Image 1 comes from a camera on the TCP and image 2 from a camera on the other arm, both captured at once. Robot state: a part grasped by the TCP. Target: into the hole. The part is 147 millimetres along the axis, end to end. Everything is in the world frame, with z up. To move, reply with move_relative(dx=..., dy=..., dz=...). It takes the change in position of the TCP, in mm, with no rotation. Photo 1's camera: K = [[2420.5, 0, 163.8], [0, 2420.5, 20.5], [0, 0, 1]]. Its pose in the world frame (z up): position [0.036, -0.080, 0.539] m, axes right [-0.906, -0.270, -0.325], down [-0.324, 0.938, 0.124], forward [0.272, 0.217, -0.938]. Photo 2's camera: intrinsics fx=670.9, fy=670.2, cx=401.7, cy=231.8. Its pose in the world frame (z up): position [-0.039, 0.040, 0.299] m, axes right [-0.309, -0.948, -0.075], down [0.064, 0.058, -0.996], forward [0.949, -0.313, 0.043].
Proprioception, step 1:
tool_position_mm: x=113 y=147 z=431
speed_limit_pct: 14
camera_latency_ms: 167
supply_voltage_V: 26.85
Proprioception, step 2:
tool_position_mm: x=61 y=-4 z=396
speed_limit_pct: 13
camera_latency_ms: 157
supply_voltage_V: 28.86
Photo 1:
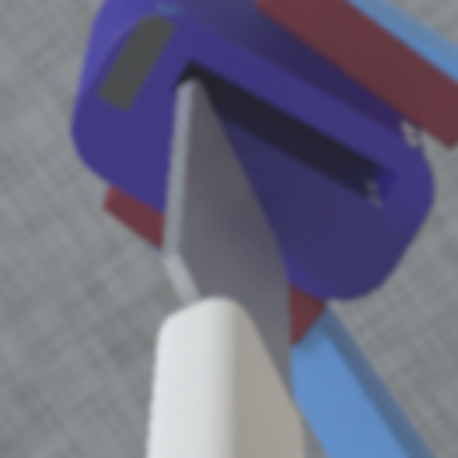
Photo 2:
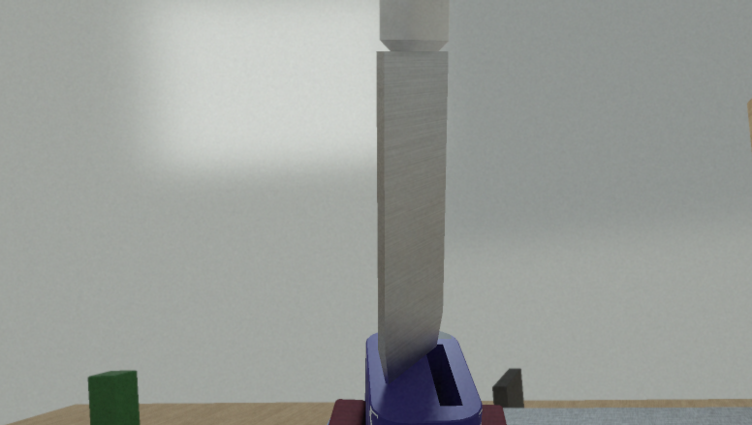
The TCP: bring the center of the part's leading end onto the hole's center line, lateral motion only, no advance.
move_relative(dx=-5, dy=-5, dz=-2)
